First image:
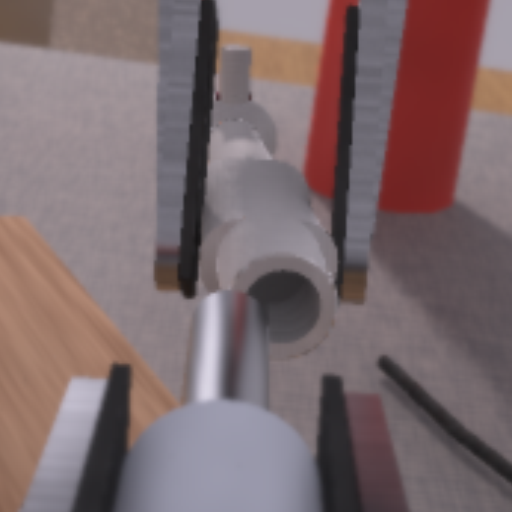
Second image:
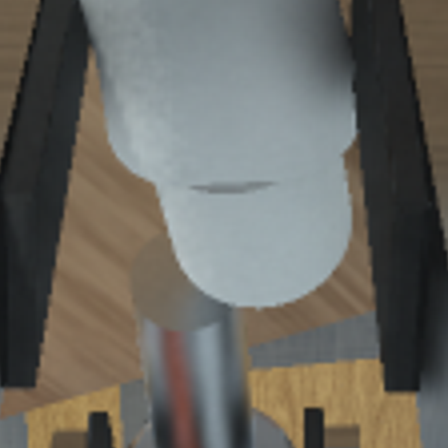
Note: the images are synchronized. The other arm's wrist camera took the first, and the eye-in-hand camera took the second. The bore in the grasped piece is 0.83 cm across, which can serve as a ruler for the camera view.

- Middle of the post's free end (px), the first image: (229, 327)
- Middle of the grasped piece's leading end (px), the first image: (282, 307)
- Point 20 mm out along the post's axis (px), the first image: (233, 265)
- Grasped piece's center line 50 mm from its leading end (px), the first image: (244, 183)
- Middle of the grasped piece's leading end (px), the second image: (262, 224)
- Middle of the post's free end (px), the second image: (186, 277)
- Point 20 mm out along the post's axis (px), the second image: (170, 126)
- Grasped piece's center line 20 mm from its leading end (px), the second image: (224, 60)
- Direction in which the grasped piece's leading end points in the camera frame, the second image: [0.08, 0.66, 0.75]
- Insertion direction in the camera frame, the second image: [-0.01, 0.66, 0.75]
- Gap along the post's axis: 7.1 mm
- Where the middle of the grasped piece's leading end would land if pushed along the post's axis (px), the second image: (264, 275)
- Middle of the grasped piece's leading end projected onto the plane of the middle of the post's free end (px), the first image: (282, 330)

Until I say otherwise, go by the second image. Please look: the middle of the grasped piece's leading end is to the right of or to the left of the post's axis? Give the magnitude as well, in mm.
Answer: Right, 5.4 mm

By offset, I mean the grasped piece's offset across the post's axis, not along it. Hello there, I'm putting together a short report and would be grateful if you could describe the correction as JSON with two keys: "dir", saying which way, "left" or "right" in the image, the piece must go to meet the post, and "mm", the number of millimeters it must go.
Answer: {"dir": "left", "mm": 5.4}

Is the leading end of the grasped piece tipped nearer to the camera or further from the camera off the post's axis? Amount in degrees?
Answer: Nearer, 1°
